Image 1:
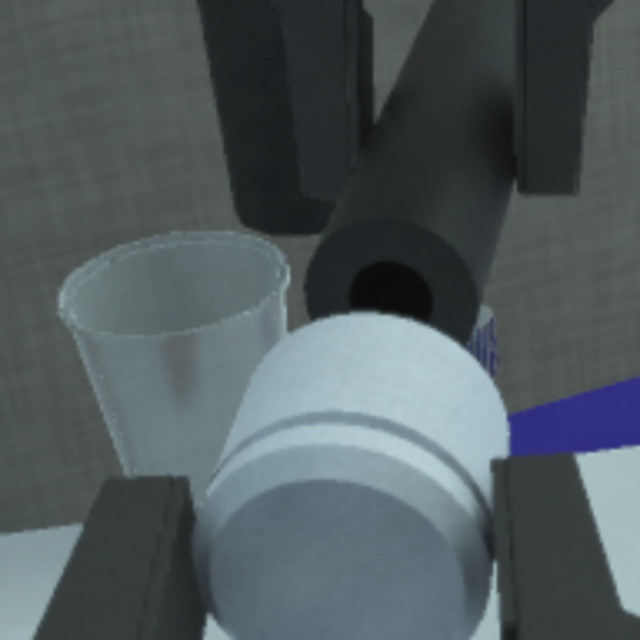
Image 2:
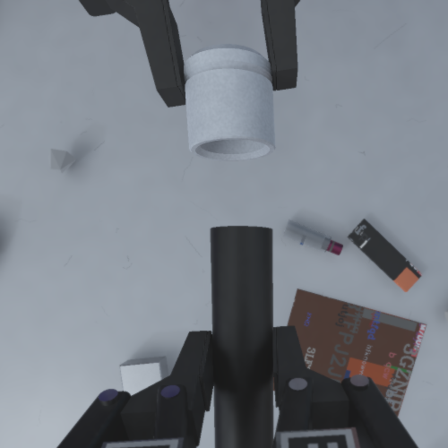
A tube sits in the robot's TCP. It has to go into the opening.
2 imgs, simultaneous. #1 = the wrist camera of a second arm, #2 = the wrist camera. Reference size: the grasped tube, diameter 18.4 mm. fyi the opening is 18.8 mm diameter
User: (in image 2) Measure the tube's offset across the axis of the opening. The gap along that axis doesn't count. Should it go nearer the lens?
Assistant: No
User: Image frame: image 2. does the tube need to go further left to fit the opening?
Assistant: yes
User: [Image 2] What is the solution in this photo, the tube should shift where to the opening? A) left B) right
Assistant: A
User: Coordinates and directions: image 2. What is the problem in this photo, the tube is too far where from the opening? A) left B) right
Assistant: B
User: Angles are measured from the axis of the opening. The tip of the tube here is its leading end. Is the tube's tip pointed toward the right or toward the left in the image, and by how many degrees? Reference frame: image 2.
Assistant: Toward the right, 3°
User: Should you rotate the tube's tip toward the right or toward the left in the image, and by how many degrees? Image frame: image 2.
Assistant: Toward the left, 3°
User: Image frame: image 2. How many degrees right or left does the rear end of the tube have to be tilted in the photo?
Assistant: 3° right.
